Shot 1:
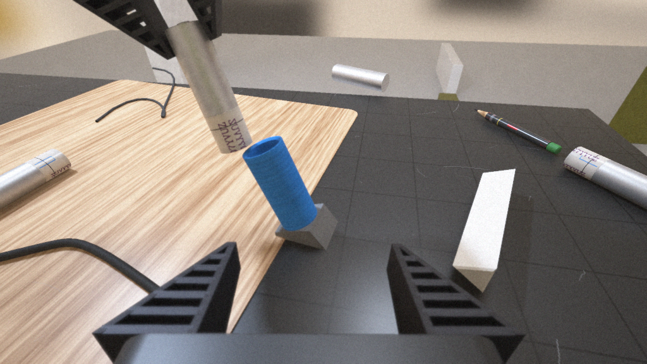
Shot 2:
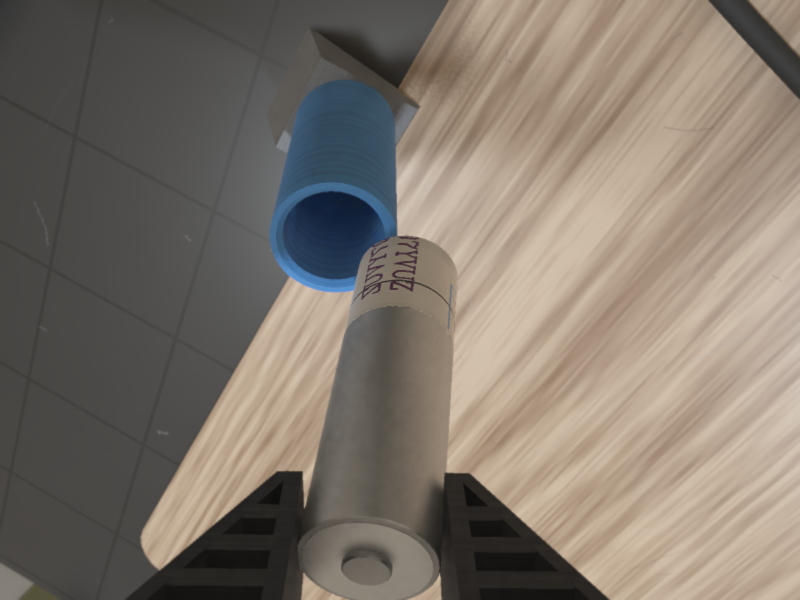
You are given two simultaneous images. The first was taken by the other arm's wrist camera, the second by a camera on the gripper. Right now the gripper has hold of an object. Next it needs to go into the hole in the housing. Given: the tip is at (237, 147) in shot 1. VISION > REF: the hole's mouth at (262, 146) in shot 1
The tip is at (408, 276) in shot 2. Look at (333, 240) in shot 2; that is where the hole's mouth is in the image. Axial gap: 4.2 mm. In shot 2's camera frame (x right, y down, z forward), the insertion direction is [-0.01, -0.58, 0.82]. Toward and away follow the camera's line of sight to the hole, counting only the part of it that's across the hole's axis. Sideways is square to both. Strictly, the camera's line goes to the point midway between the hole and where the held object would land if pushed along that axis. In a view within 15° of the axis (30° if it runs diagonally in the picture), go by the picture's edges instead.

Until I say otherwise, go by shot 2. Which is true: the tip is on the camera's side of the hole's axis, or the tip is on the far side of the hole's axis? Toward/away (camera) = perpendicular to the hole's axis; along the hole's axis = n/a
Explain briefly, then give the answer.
Shot 2: tip at (408, 276), hole at (333, 240)
Shot 1: tip at (237, 147), hole at (262, 146)
Let g be the gap along the axis, d the offset away from shot 2's camera, and s the offset to the right in shot 2
s ≈ 15.9 mm
In shot 2 it looks 5.9 mm out along the axis: 0.52 g + 0.85 d - 0.08 s = 5.9
In shot 1 it looks 6.8 mm out along the axis: 0.96 g + 0.29 d + 0.07 s = 6.8
Solving: g = 4.1 mm, d = 5.9 mm
So: far side
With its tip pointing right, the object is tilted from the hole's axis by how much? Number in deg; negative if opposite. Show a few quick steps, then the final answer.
Tip at (408, 276)
50 mm back along its center line: (382, 457)
If it were straight, that would be at (414, 448)
The difference has a component of 31.2 px left
At about 6.19 px/mm, that's 31.2 / 6.19 = 5.0 mm
Its rear end leans asin(5.0 / 50) = 6° that way, so its tip points right
So: 6
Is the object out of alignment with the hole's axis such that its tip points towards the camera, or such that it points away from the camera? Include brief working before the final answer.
If it were straight, the object would be seen about 33° from end-on
It's seen about 36° from end-on
Its rear end leans 36 - 33 = 3° away from the camera, so its tip points towards the camera
So: towards
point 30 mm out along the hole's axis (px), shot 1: (237, 101)
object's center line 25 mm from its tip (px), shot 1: (220, 108)
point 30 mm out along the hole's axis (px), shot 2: (324, 325)
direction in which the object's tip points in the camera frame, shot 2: [0.09, -0.61, 0.78]
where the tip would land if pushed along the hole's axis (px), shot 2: (407, 265)
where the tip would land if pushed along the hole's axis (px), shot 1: (240, 152)
